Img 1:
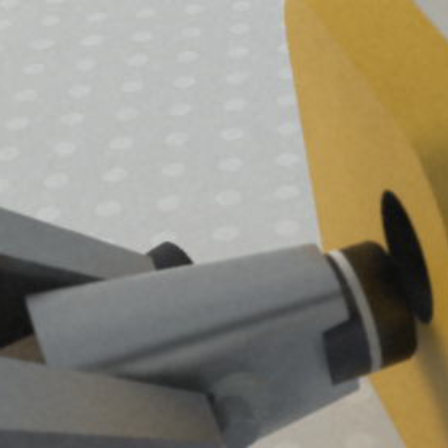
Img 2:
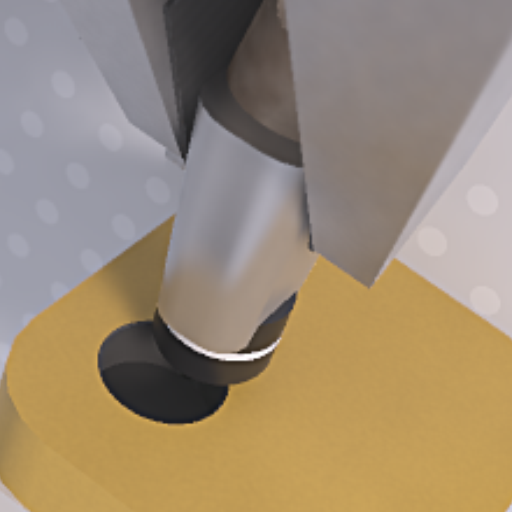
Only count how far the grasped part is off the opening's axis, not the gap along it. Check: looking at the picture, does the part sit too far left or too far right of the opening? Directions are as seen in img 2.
Too far right
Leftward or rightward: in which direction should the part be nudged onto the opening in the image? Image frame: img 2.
Leftward
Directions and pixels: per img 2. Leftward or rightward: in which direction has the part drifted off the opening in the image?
Rightward
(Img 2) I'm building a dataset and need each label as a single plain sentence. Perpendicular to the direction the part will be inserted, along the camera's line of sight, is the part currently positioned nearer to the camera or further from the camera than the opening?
It is positioned further from the camera.
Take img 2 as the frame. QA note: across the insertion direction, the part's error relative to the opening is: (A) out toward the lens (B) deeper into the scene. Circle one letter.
B
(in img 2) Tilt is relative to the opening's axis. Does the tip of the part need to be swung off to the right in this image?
No.
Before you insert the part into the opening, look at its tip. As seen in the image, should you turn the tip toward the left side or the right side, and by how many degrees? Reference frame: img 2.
The left side, 2 degrees
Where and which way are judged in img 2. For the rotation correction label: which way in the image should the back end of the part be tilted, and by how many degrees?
Right, 2°
